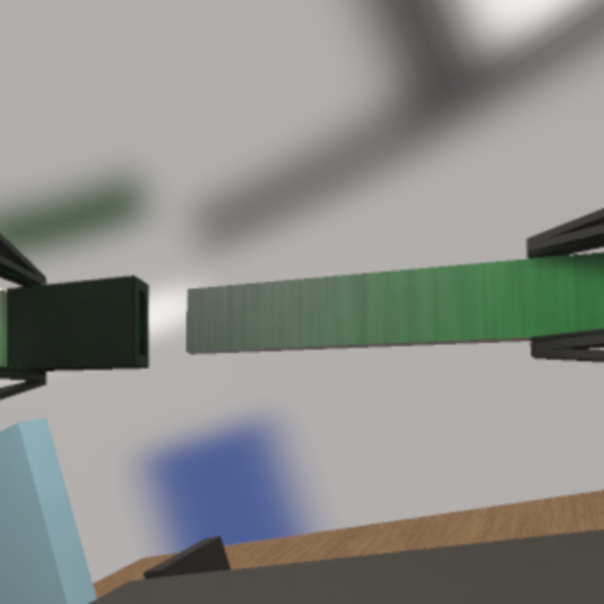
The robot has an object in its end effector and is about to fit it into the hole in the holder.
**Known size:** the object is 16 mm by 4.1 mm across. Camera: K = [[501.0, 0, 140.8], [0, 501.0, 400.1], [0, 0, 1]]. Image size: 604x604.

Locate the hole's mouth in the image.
(142, 323)
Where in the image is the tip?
(188, 322)
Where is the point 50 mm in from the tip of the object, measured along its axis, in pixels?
(410, 307)
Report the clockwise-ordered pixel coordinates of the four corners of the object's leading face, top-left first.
(186, 288), (191, 293), (189, 354), (185, 351)
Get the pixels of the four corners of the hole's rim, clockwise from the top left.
(139, 289), (145, 293), (145, 355), (139, 354)
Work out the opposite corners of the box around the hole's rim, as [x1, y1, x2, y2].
[139, 289, 145, 355]
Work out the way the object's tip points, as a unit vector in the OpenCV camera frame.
[-0.93, 0.00, 0.36]
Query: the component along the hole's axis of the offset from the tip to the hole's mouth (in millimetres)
11 mm
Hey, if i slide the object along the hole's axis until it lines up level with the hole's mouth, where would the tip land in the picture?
(146, 324)
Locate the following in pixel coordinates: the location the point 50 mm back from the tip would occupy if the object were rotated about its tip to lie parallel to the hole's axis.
(410, 307)
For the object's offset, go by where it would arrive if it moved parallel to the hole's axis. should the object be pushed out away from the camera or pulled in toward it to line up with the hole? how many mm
pulled in toward the camera, 3 mm
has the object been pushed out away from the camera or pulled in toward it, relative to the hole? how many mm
pushed out away from the camera, 3 mm
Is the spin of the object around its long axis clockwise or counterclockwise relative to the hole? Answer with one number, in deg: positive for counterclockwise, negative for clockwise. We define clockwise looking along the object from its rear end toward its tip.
-5
